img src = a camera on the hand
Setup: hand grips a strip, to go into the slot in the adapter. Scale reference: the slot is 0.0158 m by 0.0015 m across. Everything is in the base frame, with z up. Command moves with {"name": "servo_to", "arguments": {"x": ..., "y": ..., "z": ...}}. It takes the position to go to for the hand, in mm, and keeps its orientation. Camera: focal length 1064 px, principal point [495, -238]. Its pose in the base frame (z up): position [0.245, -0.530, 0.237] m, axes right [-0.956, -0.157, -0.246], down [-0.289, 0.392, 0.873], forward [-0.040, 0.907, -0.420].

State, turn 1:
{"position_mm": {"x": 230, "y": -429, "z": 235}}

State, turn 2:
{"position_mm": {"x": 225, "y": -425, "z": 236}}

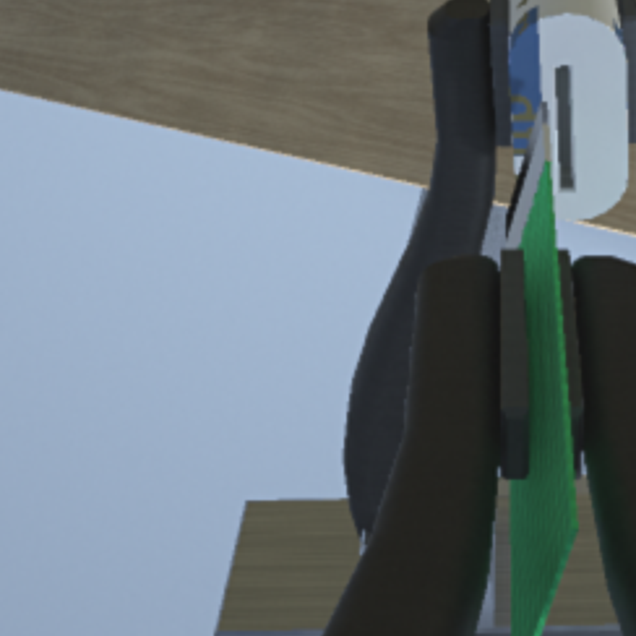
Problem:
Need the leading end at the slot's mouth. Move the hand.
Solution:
{"name": "servo_to", "arguments": {"x": 222, "y": -425, "z": 232}}
